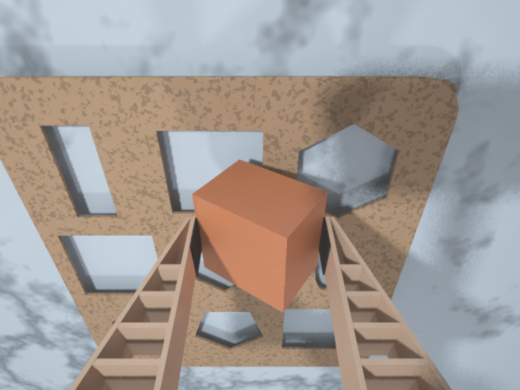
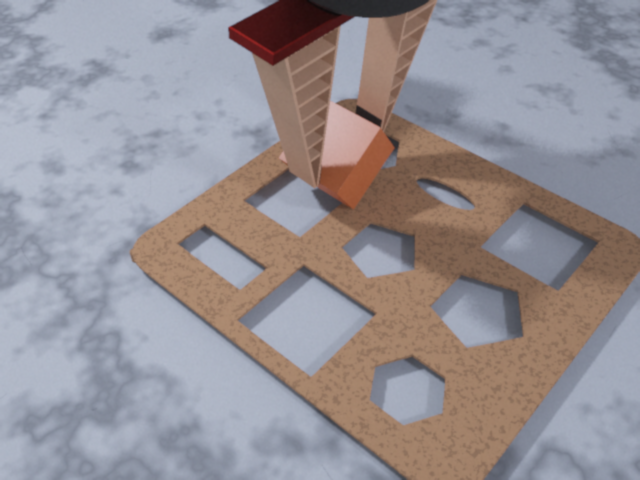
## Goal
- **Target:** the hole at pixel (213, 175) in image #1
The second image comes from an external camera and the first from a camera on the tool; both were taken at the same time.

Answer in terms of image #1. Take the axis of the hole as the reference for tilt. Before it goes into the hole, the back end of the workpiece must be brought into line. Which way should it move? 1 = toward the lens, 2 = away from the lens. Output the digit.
1
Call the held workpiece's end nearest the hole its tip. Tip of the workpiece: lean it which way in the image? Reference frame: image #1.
Left
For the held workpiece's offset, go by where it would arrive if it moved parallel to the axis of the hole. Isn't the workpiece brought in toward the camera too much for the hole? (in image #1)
No
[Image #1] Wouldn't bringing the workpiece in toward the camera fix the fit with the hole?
Yes
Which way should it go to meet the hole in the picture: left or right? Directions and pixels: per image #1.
Left
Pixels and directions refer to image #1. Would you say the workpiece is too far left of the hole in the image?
No
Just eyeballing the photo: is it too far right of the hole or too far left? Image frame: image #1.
It's too far right.
